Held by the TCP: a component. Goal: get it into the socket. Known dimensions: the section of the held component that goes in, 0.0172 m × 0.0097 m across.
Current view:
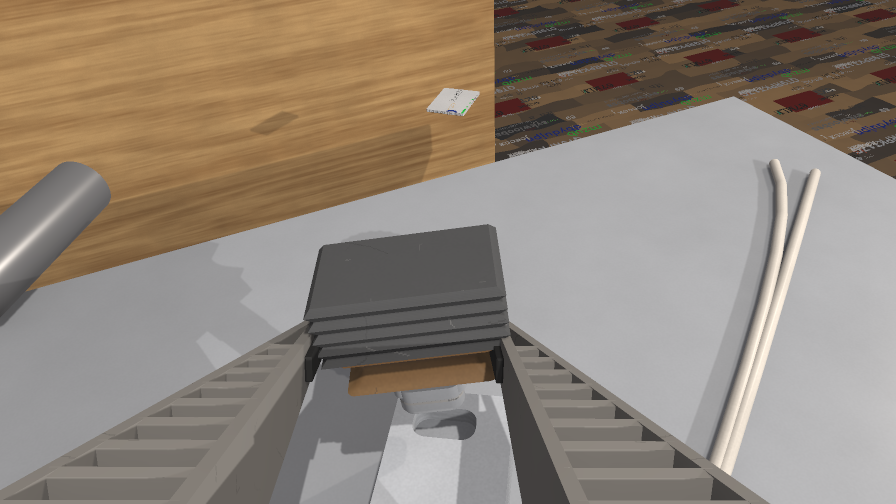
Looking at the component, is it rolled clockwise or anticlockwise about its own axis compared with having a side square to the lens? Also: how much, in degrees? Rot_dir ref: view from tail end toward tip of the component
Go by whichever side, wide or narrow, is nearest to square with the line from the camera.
9° clockwise

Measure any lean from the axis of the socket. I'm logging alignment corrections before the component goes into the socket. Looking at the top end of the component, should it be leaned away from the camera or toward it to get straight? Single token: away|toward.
toward

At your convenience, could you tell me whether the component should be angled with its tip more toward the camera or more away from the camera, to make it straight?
Away

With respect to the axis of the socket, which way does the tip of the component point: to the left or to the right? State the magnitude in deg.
5° right

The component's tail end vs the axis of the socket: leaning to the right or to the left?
Left

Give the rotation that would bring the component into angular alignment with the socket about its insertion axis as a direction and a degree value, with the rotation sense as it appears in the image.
clockwise 10 deg

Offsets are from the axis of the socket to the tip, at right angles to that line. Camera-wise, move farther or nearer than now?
Nearer

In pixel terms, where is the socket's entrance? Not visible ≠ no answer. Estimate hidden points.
(444,422)

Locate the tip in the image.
(433,398)

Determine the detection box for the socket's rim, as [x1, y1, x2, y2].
[412, 406, 476, 439]

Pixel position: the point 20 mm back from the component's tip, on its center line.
(422,346)

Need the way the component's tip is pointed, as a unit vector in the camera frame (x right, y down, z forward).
[0.13, 0.80, 0.59]

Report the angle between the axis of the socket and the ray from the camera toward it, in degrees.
37

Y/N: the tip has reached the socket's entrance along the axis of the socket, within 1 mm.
No

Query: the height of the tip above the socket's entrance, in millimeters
10

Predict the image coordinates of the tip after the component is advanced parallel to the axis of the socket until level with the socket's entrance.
(435,421)
